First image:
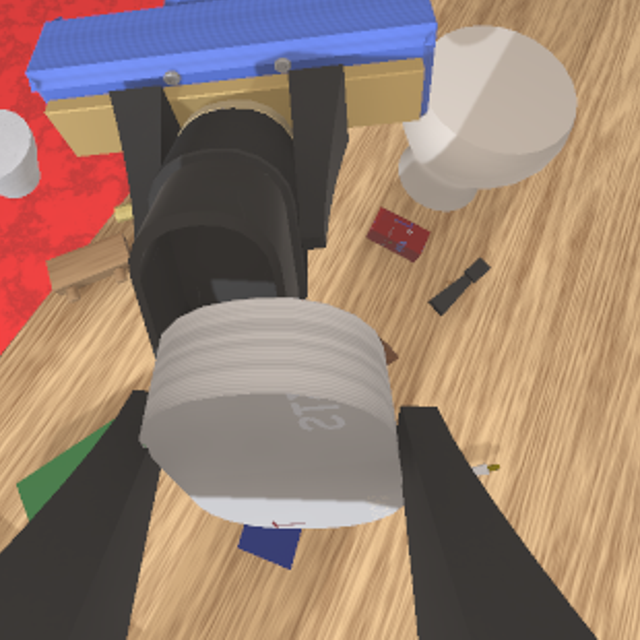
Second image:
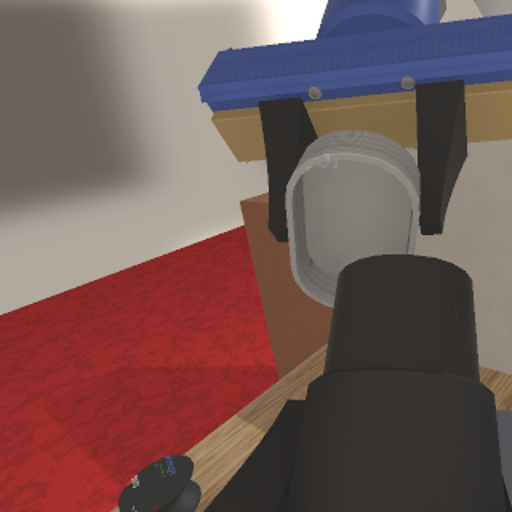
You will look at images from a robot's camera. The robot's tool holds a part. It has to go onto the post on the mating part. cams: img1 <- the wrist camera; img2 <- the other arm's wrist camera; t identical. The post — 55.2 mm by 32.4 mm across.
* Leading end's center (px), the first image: (286, 389)
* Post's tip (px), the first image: (215, 319)
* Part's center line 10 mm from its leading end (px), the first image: (285, 449)
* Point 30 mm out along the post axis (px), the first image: (187, 446)
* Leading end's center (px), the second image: (351, 243)
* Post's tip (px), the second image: (403, 308)
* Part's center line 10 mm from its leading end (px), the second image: (356, 222)
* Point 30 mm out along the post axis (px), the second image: (407, 216)
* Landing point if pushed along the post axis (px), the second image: (342, 306)
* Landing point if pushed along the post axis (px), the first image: (289, 314)

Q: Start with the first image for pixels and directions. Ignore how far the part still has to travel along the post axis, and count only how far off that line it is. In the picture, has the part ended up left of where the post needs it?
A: No

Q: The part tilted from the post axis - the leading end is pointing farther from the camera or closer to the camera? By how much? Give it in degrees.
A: Closer, 16 degrees

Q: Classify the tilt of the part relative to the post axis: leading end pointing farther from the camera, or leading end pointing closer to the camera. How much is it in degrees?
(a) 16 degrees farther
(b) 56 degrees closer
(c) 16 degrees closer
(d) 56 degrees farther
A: c

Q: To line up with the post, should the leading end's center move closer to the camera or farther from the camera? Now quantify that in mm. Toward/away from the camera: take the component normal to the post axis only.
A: Farther, 3.9 mm

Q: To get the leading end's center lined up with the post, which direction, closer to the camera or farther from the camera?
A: Farther

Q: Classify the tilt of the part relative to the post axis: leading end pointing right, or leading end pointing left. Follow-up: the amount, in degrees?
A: Left, 3 degrees

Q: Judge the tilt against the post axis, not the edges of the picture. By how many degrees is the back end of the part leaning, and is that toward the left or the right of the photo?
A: 3°, toward the right.

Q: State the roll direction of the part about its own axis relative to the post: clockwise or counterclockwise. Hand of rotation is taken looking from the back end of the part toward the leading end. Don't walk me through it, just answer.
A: Counterclockwise

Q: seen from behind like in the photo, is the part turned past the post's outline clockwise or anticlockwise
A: anticlockwise

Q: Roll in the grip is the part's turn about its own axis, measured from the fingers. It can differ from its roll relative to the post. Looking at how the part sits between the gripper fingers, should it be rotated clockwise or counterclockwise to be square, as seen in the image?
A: Clockwise

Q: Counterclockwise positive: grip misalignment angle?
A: +13°

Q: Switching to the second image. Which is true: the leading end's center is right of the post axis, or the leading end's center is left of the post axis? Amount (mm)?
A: Left, 16.2 mm
